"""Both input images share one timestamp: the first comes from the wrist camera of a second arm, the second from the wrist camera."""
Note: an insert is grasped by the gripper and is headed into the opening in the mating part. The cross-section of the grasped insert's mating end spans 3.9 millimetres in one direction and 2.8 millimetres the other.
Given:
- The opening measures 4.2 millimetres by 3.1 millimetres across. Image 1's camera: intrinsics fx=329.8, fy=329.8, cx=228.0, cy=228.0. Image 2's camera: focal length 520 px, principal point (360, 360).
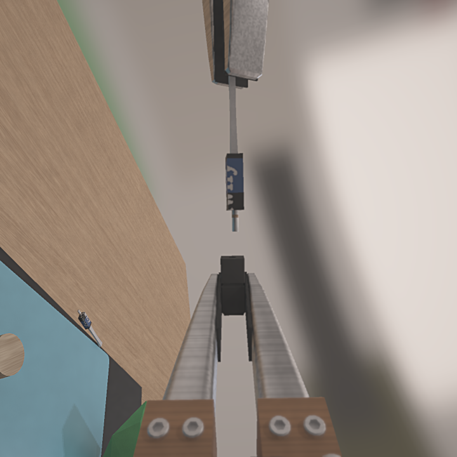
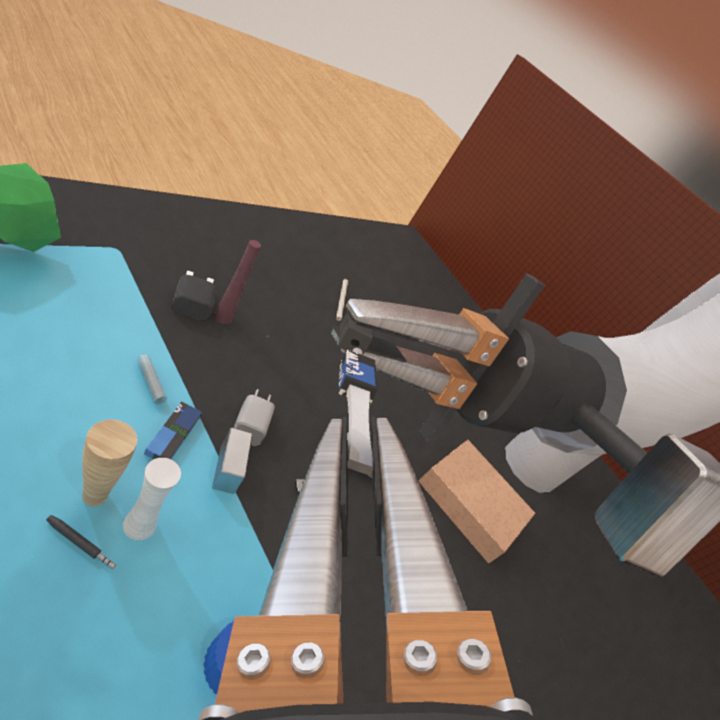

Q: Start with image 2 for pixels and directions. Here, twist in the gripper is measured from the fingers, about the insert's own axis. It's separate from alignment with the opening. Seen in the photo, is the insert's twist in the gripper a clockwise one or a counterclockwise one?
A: It's a clockwise twist.
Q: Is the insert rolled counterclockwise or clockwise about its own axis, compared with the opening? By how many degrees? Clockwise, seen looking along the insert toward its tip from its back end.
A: Hard to tell from this view: somewhere between 15.0 degrees clockwise and 13.0 degrees counterclockwise. I'd look again from closer, or from another side.
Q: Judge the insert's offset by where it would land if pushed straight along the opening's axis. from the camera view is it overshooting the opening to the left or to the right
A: to the right
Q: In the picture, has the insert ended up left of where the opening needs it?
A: No
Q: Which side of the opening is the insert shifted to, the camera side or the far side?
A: The camera side, 1.3 mm.
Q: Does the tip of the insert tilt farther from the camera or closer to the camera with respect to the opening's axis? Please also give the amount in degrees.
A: 0.0 degrees
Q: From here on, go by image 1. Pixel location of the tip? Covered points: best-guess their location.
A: (235, 231)
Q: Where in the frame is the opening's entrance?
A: (232, 257)
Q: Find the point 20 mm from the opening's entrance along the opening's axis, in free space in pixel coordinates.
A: (231, 210)
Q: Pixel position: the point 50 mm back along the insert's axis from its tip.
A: (232, 112)
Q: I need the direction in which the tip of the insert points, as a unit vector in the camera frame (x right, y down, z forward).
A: [0.02, 1.00, 0.04]
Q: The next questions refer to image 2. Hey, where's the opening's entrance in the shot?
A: (355, 342)
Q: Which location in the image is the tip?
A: (357, 351)
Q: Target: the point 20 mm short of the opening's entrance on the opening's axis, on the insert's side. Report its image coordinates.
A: (355, 364)
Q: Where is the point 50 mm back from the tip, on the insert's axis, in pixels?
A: (358, 420)
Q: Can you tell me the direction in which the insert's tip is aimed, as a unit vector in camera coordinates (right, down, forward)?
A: [-0.01, -0.44, 0.90]
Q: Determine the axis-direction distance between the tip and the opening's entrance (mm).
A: 10.9 mm
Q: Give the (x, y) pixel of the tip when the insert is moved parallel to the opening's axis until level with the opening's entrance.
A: (357, 340)
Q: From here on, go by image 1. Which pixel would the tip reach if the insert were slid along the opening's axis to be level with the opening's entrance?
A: (236, 257)
